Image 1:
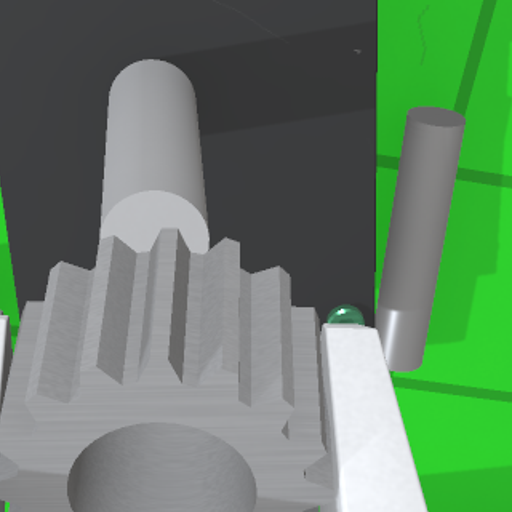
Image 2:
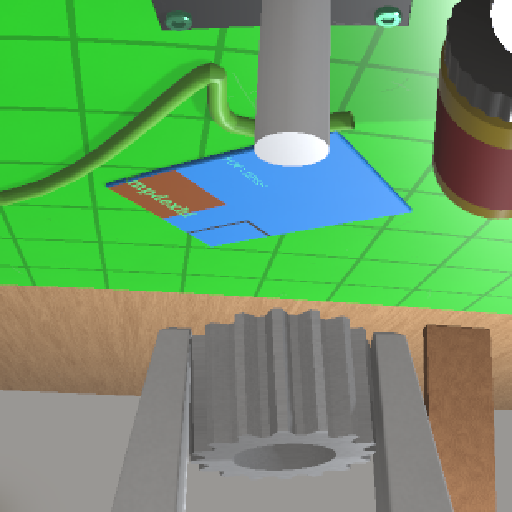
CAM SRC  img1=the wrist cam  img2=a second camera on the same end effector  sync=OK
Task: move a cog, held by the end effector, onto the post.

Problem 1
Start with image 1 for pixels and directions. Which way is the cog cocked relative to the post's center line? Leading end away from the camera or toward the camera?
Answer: toward
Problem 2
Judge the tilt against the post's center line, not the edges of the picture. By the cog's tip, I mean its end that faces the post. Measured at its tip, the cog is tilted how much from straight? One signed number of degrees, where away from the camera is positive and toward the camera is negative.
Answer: -9°
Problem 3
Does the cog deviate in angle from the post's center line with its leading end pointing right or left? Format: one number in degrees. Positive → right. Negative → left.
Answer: 4
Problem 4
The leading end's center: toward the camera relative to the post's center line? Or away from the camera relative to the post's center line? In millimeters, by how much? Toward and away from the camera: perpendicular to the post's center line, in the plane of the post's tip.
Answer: toward, 4 mm
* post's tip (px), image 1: (154, 241)
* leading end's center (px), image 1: (172, 357)
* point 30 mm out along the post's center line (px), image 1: (156, 356)
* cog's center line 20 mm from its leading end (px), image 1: (162, 492)
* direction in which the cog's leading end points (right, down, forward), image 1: [-0.02, -0.65, 0.76]
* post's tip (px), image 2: (291, 149)
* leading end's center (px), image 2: (278, 346)
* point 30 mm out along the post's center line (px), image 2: (288, 304)
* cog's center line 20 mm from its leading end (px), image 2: (284, 457)
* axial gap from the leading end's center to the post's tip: 37 mm
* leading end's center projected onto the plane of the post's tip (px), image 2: (282, 158)
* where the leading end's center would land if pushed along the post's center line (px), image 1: (167, 214)
